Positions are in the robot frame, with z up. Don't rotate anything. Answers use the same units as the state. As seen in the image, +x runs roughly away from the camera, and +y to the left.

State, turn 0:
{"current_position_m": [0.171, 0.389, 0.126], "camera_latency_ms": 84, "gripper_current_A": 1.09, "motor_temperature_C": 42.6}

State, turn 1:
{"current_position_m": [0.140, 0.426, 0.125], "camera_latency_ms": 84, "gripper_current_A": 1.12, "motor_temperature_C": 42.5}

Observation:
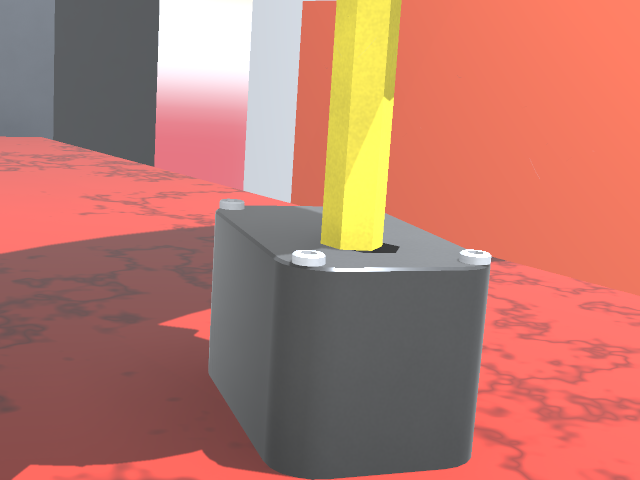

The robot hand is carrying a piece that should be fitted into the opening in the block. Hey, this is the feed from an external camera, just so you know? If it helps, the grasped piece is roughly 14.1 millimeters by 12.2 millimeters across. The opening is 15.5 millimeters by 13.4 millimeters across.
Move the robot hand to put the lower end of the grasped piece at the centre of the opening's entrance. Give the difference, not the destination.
[0.000, -0.004, 0.000]

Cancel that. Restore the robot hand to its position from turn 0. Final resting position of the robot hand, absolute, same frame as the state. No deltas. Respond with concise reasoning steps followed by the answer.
Now at [0.140, 0.426, 0.125]
Move by [0.031, -0.037, 0.001]
x: 0.140 + 0.031 = 0.171
y: 0.426 - 0.037 = 0.389
z: 0.125 + 0.001 = 0.126
Answer: [0.171, 0.389, 0.126]

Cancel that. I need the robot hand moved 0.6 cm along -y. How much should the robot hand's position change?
[0.000, -0.006, 0.000]
